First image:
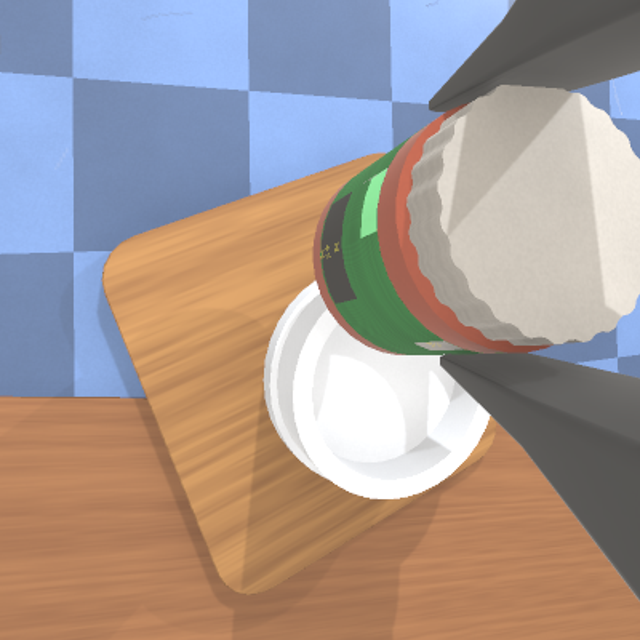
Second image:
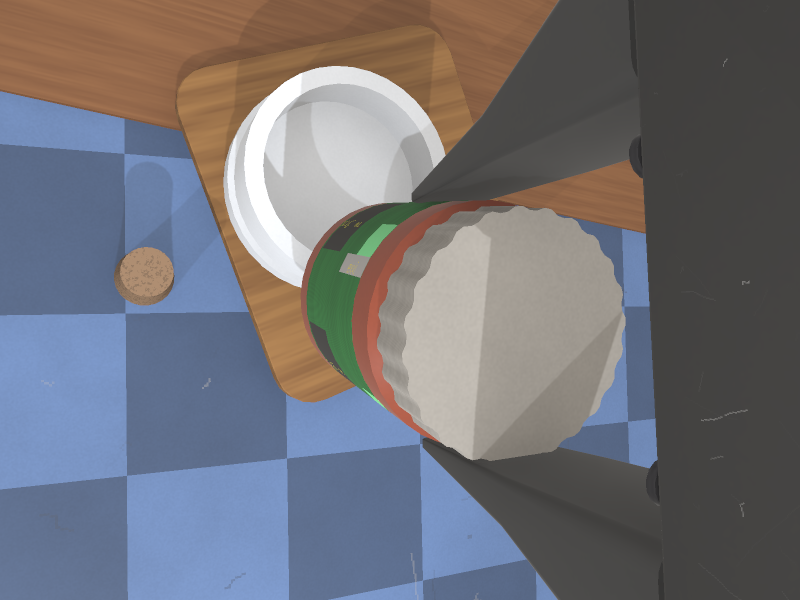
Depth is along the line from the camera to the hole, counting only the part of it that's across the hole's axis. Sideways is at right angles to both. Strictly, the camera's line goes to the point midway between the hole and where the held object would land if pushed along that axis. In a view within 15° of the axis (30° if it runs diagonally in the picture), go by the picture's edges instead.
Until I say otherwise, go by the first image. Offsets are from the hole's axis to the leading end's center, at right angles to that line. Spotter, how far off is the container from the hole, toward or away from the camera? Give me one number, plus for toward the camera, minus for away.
+16.2 mm
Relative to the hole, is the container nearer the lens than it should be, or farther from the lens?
Nearer
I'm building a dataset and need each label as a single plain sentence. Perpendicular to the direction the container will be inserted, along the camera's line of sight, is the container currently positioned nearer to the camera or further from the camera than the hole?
It is positioned nearer to the camera.
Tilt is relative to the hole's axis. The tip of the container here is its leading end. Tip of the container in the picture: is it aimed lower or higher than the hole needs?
lower
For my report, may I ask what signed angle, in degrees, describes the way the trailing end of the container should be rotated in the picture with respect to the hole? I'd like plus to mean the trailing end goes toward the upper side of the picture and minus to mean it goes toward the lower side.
-9.1°
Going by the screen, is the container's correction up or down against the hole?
The correction is down on the screen.
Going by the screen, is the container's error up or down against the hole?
The error is up on the screen.
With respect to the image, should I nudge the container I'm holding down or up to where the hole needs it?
down
